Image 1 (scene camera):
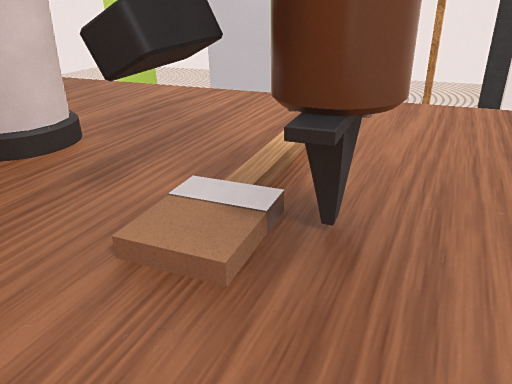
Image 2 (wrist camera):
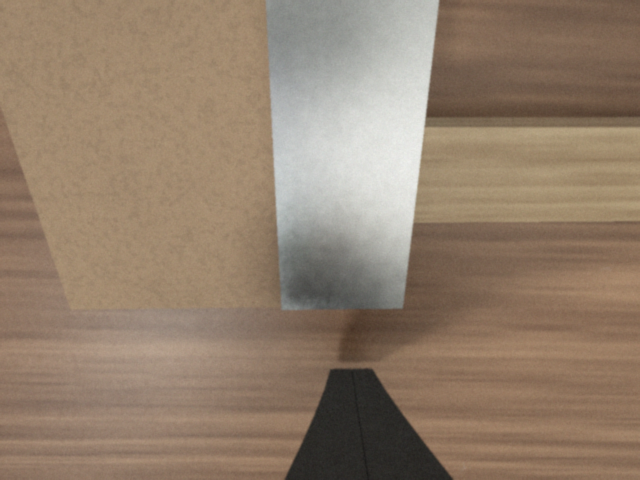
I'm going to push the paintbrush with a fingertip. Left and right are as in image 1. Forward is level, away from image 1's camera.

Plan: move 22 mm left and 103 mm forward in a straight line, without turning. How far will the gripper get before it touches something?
About 77 mm
